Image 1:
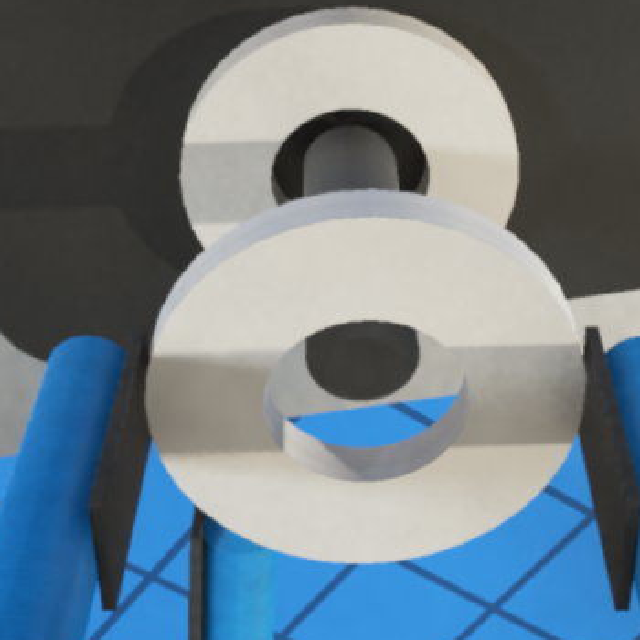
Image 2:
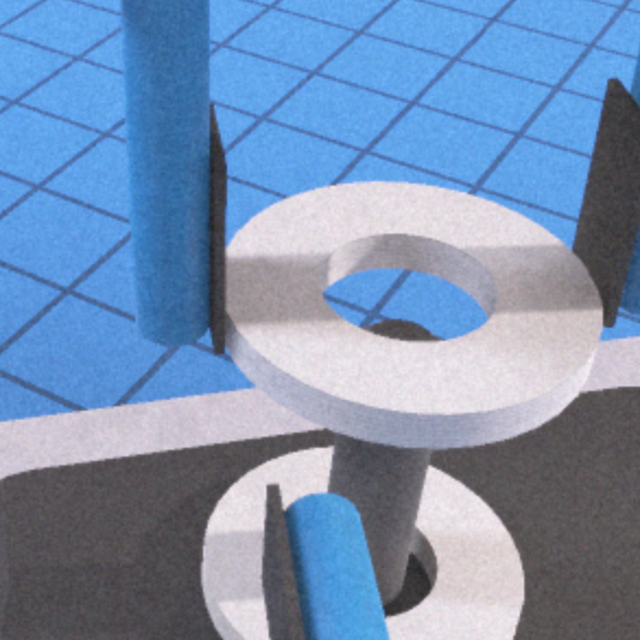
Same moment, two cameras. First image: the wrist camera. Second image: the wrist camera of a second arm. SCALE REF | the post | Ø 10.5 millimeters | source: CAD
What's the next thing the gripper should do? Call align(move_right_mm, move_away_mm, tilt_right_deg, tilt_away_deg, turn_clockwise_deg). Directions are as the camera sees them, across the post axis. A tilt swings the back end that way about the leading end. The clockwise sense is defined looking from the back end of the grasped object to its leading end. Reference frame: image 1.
align(-0.1, 1.1, 0, 0, 0)
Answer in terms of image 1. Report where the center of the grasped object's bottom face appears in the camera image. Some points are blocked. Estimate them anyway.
(364, 370)
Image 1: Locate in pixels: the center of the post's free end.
(363, 368)
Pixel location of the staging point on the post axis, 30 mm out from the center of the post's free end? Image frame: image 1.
(381, 632)
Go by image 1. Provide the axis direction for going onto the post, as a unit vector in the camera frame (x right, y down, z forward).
[-0.04, -0.50, 0.87]
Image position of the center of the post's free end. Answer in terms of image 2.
(401, 340)
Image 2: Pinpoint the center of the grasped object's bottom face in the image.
(401, 320)
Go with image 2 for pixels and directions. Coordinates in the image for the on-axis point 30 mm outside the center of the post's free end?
(449, 78)
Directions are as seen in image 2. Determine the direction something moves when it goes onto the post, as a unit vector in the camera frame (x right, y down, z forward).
[-0.01, 0.77, 0.64]
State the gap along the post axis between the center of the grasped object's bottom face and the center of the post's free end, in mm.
1.7 mm
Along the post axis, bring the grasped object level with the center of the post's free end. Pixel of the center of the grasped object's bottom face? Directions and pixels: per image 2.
(399, 333)
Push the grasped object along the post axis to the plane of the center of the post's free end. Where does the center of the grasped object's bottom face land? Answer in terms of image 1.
(364, 358)
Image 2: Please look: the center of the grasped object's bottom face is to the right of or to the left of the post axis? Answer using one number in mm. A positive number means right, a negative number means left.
-0.3
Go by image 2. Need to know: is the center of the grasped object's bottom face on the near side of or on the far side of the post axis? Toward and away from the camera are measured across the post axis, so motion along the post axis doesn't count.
Far side
